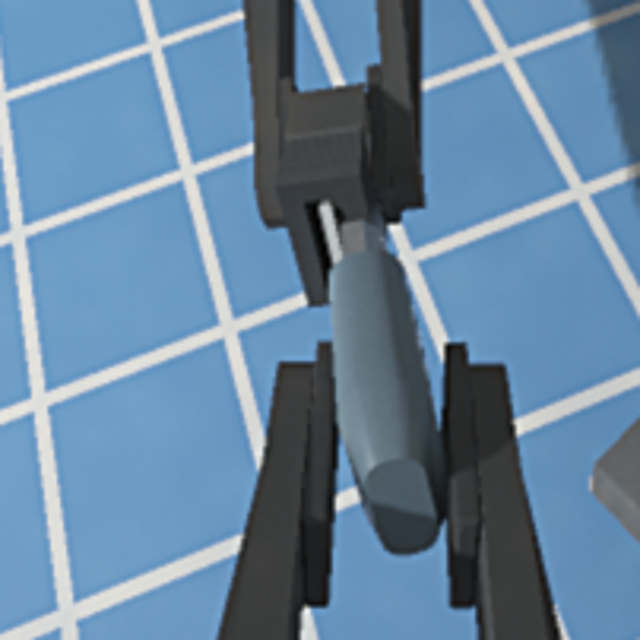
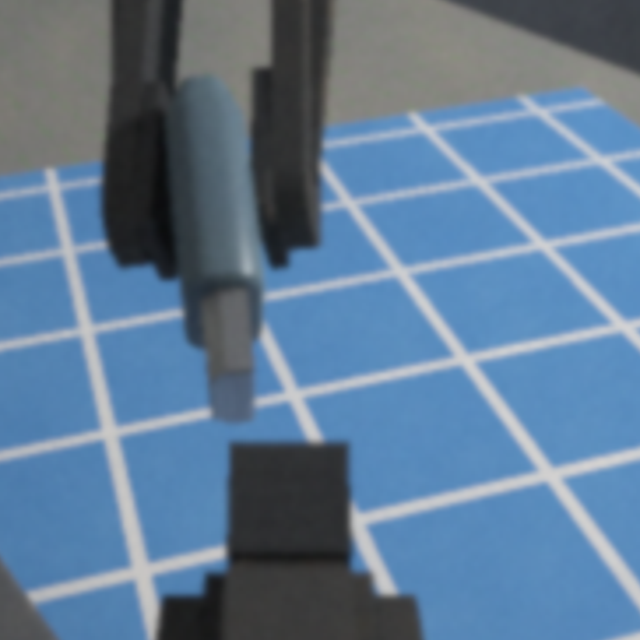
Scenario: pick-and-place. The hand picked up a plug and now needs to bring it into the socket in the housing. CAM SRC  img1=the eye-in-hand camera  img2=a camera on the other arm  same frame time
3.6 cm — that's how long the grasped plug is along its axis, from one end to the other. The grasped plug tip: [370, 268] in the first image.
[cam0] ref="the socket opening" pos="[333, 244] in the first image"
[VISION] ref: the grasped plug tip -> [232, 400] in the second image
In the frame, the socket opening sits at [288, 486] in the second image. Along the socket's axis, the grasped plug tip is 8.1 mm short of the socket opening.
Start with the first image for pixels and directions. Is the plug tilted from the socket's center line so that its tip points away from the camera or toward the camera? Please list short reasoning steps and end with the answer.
Tip at [370, 268]
30 mm back along its center line: [395, 454]
If it were straight, that would be at [363, 485]
The difference has a component of 29.4 px toward the camera
At about 7.44 px/mm, that's 29.4 / 7.44 = 4.0 mm
Its rear end leans asin(4.0 / 30) = 8° that way, so its tip points away from the camera
Answer: Away

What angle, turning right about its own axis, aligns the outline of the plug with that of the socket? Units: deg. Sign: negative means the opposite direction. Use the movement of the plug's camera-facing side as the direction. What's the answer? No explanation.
1

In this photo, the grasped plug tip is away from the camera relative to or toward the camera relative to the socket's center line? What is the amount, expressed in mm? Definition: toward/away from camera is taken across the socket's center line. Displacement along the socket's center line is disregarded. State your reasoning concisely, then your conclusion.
The first image: tip at [370, 268], socket at [333, 244]
The second image: tip at [232, 400], socket at [288, 486]
Let g be the gap along the axis, d the offset away from the first image's camera, and s the offset to the right in the first image
s ≈ 4.9 mm
In the first image it looks 2.5 mm out along the axis: 0.64 g + 0.77 d - 0.02 s = 2.5
In the second image it looks 8.3 mm out along the axis: 0.92 g - 0.37 d - 0.09 s = 8.3
Solving: g = 8.1 mm, d = -3.4 mm
Answer: Toward, 3.4 mm

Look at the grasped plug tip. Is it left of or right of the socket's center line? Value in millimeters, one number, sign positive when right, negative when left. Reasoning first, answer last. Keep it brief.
Tip at [370, 268], socket at [333, 244]
Gap along the axis ≈ 8.1 mm
Pushed straight in, it lands at [372, 225]
Its miss has a component of 38.2 px right
Scale that way ≈ 7.83 px/mm
Offset = 38.2 / 7.83 = 4.9 mm
Answer: 4.9

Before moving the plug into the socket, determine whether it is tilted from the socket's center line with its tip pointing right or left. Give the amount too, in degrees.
Left, 5°

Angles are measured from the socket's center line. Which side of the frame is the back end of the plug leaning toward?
Right
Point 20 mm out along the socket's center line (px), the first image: [322, 361]
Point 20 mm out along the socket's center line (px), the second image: [287, 308]
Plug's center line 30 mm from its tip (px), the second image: [206, 149]
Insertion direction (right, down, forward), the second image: [0.00, 0.81, -0.59]
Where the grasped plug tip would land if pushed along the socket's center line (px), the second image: [230, 477]
